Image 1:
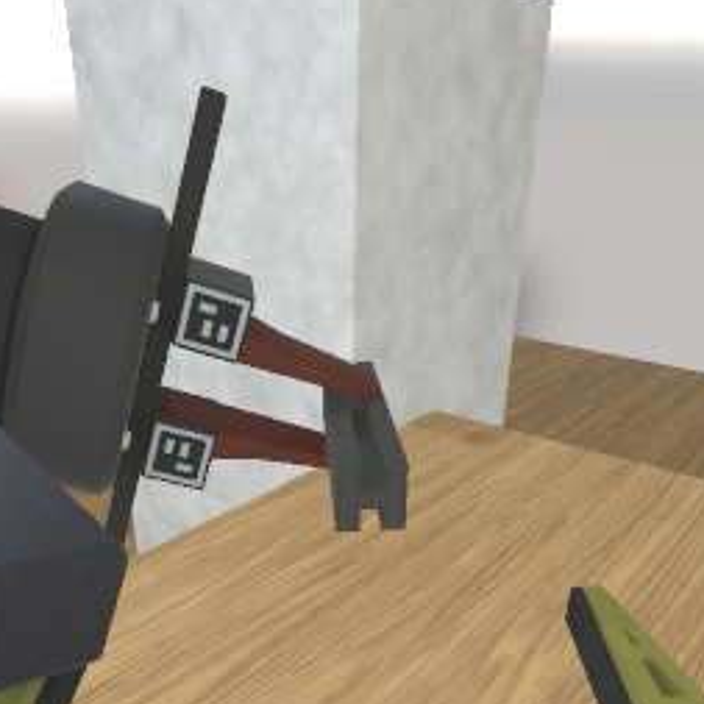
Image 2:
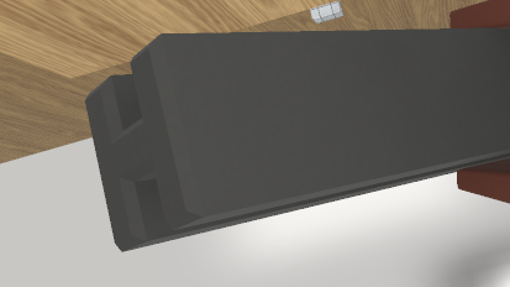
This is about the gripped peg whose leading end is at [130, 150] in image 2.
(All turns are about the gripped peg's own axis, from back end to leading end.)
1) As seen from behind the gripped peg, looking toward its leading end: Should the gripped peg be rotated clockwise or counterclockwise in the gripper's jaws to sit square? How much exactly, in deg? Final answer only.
counterclockwise, 18°
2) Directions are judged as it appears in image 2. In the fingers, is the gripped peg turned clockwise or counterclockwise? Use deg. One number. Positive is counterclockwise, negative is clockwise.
18
